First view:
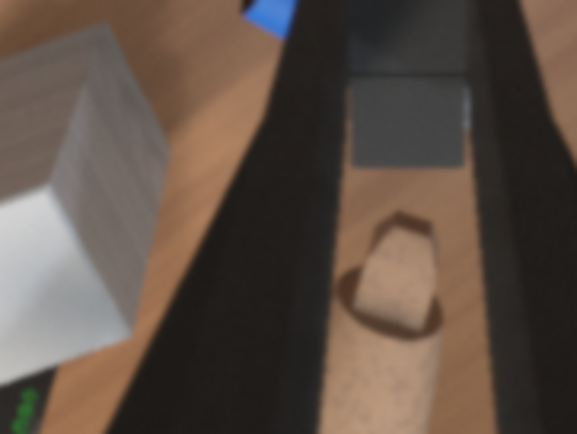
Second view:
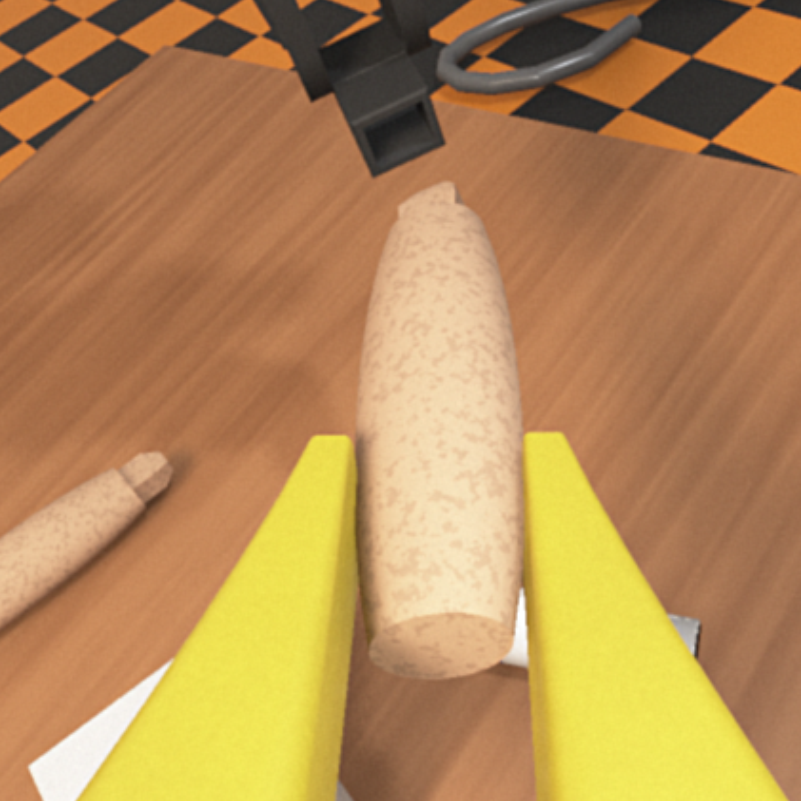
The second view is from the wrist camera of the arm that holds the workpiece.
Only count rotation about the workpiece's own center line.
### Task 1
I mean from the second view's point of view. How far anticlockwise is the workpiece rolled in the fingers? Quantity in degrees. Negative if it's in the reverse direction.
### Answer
+23
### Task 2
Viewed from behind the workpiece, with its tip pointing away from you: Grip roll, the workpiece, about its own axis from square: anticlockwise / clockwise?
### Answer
anticlockwise
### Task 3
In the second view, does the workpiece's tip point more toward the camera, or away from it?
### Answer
away
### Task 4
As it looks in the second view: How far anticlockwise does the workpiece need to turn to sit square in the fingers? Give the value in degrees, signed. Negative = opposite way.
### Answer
-23
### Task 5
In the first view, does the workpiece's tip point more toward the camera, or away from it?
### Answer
toward
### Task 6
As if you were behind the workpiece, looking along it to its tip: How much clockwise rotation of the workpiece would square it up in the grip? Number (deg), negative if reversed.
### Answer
+23
